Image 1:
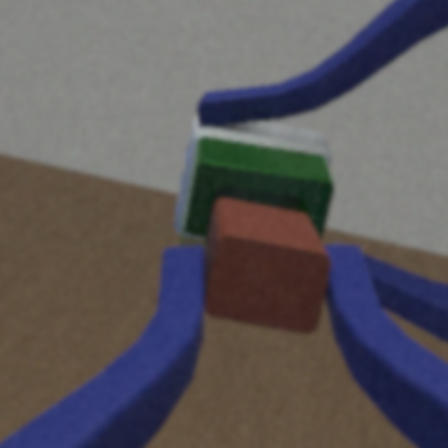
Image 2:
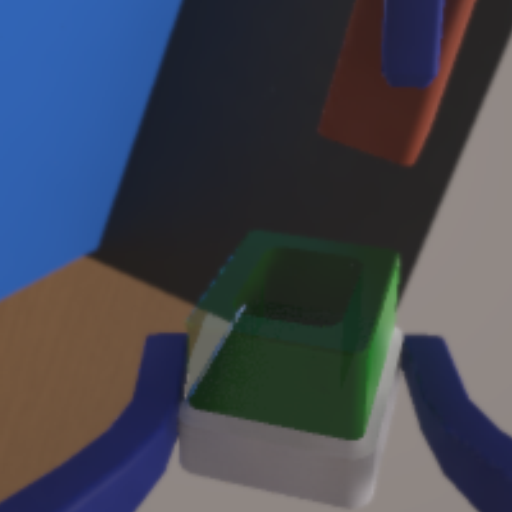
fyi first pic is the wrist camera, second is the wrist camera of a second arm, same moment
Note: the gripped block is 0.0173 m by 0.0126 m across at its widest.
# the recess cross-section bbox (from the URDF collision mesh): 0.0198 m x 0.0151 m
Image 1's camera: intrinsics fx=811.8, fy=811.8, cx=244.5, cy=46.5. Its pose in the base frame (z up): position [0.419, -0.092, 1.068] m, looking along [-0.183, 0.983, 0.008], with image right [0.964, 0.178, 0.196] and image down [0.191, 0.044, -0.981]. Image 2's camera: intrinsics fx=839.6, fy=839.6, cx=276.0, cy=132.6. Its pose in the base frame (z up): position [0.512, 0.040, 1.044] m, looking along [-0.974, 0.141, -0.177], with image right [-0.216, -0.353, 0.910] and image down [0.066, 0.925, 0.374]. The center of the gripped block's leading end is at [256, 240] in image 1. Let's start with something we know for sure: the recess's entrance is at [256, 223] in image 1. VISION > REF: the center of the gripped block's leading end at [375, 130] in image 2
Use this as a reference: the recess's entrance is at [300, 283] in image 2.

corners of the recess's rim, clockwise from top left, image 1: [215, 183], [310, 198], [295, 262], [202, 248]
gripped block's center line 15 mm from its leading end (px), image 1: [263, 267]
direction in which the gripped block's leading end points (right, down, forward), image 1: [-0.06, -0.05, 1.00]
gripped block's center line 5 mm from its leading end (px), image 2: [387, 95]
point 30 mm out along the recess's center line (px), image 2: [305, 78]
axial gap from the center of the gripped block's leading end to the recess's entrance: 22.9 mm
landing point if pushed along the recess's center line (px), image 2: [367, 283]
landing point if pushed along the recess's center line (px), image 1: [250, 182]
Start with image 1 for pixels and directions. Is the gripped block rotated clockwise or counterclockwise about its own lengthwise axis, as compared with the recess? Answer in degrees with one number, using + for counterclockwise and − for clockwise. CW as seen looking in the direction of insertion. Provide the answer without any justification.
-2
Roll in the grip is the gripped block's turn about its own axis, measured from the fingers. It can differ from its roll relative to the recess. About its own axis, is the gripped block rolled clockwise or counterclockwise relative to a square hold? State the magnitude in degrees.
clockwise, 12°
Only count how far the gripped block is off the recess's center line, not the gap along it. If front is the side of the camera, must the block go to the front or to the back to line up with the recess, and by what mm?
To the back, 9.4 mm.
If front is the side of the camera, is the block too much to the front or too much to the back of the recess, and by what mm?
Too much to the front, 9.4 mm.
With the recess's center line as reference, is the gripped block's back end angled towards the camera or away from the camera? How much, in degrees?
towards, 14°
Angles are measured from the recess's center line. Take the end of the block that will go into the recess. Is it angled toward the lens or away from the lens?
Away from the lens
